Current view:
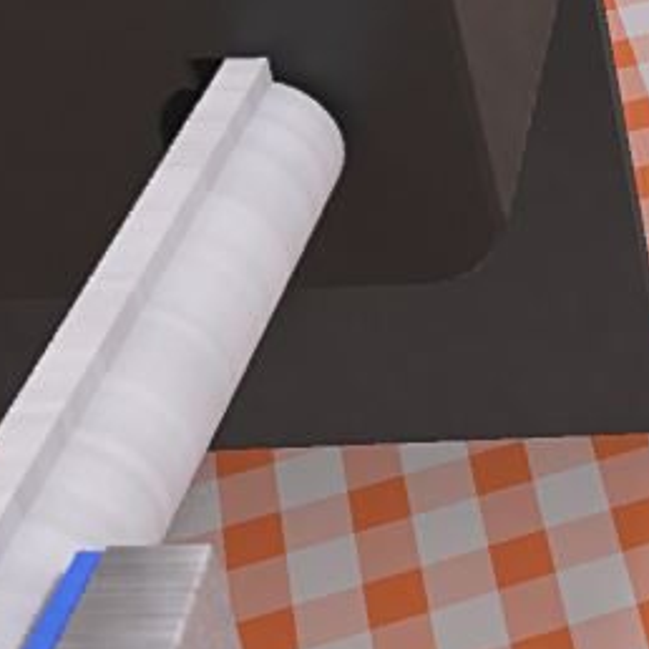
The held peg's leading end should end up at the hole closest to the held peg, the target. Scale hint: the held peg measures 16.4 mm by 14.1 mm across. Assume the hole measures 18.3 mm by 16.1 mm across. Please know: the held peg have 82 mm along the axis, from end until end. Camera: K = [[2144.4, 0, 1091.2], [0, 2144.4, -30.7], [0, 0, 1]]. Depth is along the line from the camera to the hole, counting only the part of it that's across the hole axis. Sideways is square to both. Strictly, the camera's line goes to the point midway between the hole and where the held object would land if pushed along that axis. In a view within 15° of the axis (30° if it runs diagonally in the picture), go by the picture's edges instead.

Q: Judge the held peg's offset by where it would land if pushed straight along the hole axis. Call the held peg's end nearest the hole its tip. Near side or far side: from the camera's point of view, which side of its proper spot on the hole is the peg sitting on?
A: Near side

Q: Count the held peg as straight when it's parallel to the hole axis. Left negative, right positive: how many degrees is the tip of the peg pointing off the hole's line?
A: 5°

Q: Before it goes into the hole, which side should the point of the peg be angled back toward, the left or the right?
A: It should be angled back toward the left.

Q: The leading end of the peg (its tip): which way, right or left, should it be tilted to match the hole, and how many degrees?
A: Left, 5°

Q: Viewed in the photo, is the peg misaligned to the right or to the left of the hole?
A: Right

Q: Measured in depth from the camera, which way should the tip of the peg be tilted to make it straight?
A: Toward the camera

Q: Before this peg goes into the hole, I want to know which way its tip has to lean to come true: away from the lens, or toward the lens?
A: Toward the lens

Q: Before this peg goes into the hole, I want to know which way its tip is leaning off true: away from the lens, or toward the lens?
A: Away from the lens
